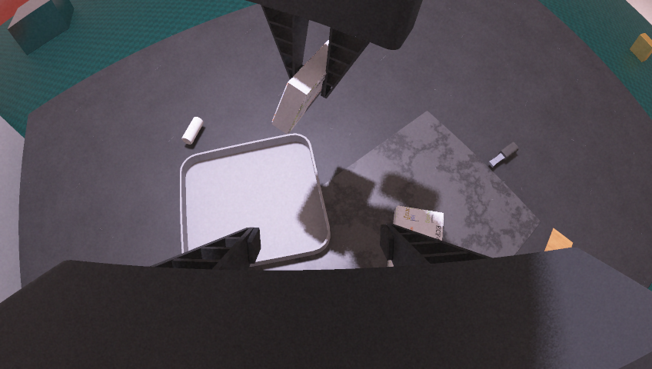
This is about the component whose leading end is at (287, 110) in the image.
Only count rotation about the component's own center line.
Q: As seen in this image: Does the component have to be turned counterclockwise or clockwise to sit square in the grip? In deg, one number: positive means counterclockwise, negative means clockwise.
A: 15
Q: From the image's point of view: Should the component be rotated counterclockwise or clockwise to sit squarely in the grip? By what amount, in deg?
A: counterclockwise, 15°
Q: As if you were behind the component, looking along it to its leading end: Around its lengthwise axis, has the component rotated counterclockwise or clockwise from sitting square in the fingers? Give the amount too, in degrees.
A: counterclockwise, 15°
